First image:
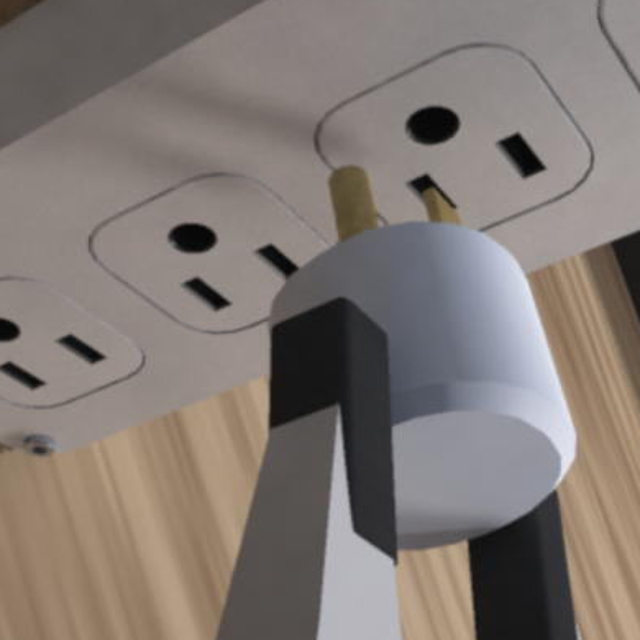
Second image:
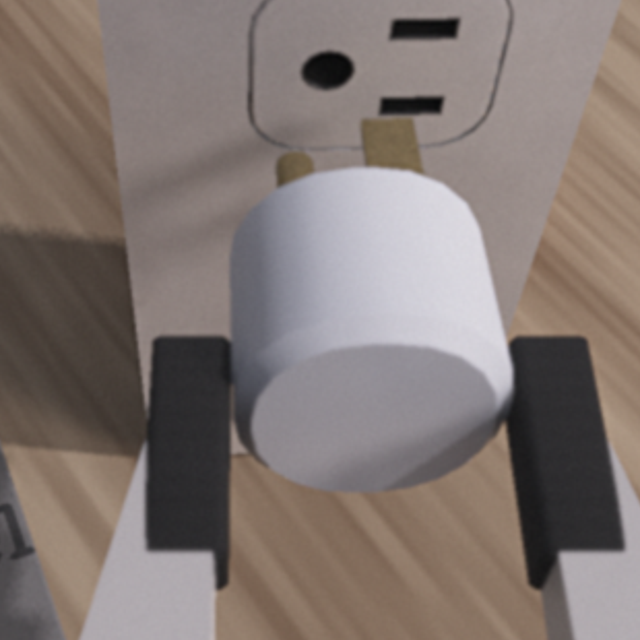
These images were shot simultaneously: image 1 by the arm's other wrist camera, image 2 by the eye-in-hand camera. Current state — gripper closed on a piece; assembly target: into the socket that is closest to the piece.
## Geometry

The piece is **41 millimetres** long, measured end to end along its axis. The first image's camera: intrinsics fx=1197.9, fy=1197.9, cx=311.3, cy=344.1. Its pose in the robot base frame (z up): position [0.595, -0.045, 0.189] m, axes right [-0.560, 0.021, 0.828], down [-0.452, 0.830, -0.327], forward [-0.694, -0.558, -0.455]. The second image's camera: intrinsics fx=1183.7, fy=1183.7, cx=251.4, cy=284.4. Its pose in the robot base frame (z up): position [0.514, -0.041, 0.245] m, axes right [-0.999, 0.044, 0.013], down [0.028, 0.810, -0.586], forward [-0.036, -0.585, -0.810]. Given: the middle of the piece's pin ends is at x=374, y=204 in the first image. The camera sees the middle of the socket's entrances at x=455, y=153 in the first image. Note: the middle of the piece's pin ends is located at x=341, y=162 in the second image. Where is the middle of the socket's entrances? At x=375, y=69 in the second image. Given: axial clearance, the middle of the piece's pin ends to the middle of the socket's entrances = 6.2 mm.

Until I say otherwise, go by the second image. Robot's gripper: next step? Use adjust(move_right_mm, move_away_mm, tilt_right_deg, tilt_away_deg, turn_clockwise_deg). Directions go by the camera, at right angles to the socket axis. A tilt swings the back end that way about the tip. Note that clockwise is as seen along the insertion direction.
adjust(5.7, -8.8, 0, 8, 1)
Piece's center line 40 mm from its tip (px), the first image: x=435, y=481
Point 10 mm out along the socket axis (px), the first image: x=463, y=215
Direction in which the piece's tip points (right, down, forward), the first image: [-0.12, -0.77, 0.62]
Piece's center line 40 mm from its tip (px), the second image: x=373, y=418
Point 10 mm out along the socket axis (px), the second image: x=384, y=130
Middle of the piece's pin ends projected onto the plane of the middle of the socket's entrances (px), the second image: x=337, y=126
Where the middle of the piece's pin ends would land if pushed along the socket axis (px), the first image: x=371, y=166
